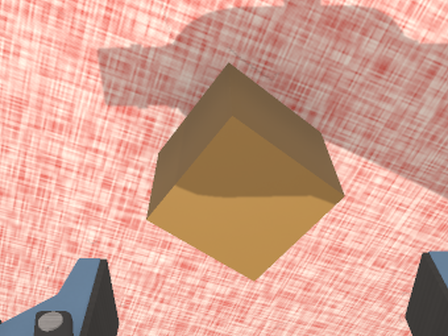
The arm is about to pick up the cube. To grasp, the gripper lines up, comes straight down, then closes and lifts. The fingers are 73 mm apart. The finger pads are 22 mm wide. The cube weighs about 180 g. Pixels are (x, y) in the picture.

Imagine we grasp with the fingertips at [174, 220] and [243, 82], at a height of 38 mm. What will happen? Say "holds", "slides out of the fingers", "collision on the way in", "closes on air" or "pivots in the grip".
holds
